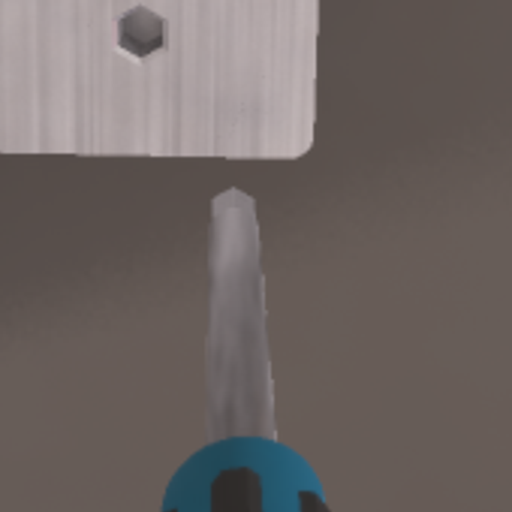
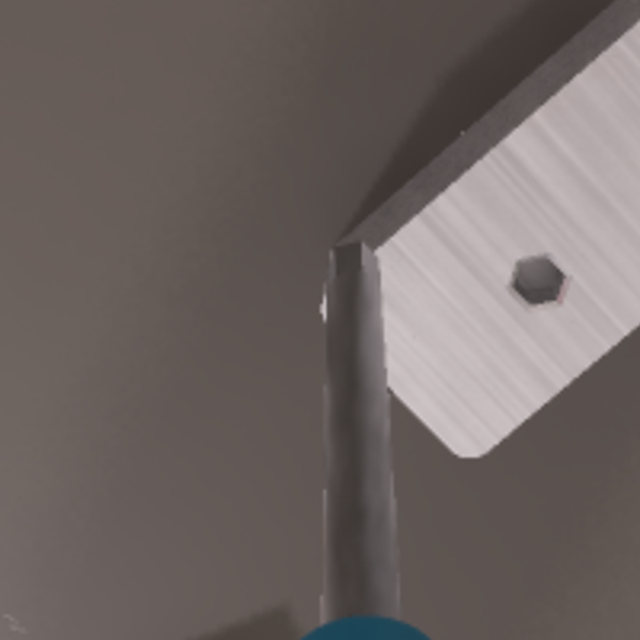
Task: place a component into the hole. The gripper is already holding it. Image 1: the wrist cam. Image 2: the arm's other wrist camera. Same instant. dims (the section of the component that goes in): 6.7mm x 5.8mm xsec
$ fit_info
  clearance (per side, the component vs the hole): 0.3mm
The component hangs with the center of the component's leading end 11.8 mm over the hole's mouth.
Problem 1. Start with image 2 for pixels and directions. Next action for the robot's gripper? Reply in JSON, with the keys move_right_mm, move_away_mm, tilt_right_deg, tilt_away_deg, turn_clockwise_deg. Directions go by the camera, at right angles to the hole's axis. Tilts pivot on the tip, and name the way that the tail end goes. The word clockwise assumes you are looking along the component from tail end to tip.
{"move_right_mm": 24.3, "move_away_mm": 8.9, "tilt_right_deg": -2, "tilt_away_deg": -6, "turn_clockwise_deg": 0}
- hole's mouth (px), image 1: (139, 35)
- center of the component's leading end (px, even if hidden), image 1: (233, 209)
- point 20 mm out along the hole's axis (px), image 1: (125, 79)
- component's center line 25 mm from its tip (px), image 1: (235, 269)
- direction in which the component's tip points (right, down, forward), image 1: [-0.10, -0.16, 0.98]
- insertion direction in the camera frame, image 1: [-0.05, -0.26, 0.96]
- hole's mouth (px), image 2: (539, 283)
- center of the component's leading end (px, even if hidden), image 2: (353, 263)
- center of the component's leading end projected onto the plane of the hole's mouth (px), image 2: (356, 237)
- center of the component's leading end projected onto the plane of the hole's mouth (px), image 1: (235, 177)

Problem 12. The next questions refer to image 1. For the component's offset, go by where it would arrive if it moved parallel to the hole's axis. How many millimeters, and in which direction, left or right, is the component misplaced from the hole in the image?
17.6 mm, right

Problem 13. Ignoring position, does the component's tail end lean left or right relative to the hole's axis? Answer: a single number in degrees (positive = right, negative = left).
1
